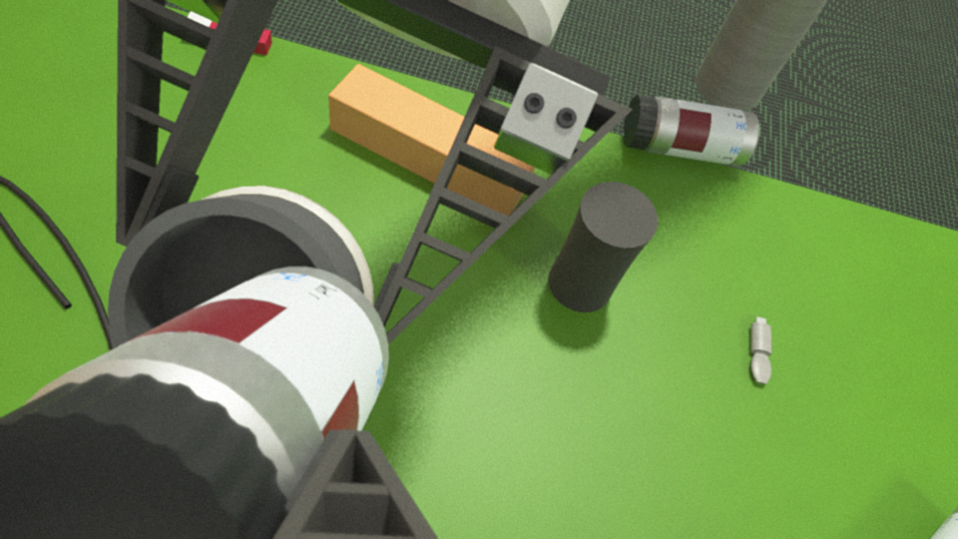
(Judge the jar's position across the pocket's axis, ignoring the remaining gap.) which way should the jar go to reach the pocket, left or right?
left
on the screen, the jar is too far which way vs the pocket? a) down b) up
a
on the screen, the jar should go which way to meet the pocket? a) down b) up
b
